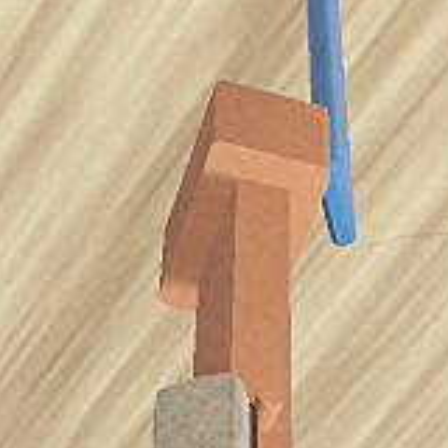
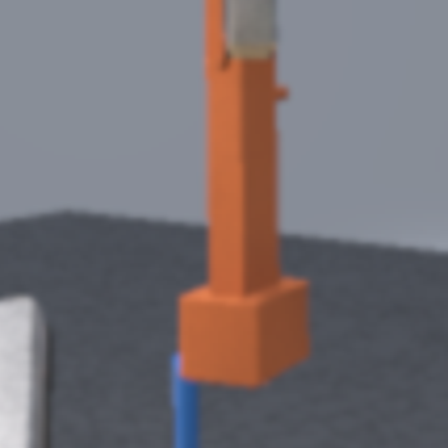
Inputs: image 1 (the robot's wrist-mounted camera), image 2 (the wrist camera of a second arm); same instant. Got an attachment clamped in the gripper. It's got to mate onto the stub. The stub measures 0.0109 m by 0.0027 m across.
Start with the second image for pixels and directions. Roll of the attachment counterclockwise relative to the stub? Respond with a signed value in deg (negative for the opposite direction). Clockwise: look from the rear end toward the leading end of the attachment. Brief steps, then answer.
Across its leading end, its midline runs from (208, 363) to (285, 371)
Matched to the stub, that would run from (205, 368) to (287, 366)
So it's rolled about 30° clockwise
Answer: -30
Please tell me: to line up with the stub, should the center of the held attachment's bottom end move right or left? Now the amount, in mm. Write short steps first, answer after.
Leading end at (246, 367), stub at (185, 360)
Gap along the axis ≈ 0.2 mm
Pushed straight on, it lands at (246, 369)
Its miss has a component of 61.0 px right
Scale that way ≈ 7.19 px/mm
Offset = 61.0 / 7.19 = 8.5 mm
Answer: left, 8.5 mm
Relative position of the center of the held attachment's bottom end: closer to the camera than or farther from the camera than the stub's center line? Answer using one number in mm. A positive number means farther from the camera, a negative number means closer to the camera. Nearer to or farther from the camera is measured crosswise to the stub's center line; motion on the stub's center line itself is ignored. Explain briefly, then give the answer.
The second image: leading end at (246, 367), stub at (185, 360)
The first image: leading end at (244, 171), stub at (335, 207)
Let g be the gap along the axis, d the offset away from the second image's camera, and s the offset to the right in the second image
s ≈ 8.5 mm
In the second image it looks -1.1 mm out along the axis: 0.97 g + 0.23 d = -1.1
In the first image it looks -4.0 mm out along the axis: 0.58 g + 0.81 d + 0.04 s = -4.0
Solving: g = 0.2 mm, d = -5.5 mm
Answer: -5.5
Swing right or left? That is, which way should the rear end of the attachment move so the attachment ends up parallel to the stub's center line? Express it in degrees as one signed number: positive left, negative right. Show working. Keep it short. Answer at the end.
Leading end at (246, 367)
30 mm back along its center line: (243, 149)
If it were straight, that would be at (241, 149)
The difference has a component of 1.3 px right
At about 7.31 px/mm, that's 1.3 / 7.31 = 0.2 mm
Its rear end leans asin(0.2 / 30) = 0° that way
Answer: 0
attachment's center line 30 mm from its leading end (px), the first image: (239, 376)
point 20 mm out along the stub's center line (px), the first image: (343, 336)
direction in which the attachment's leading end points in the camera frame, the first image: [-0.01, -0.49, 0.87]
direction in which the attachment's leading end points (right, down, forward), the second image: [0.01, 1.00, -0.01]
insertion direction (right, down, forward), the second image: [0.02, 1.00, 0.00]
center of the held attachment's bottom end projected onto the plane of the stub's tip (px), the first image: (244, 170)
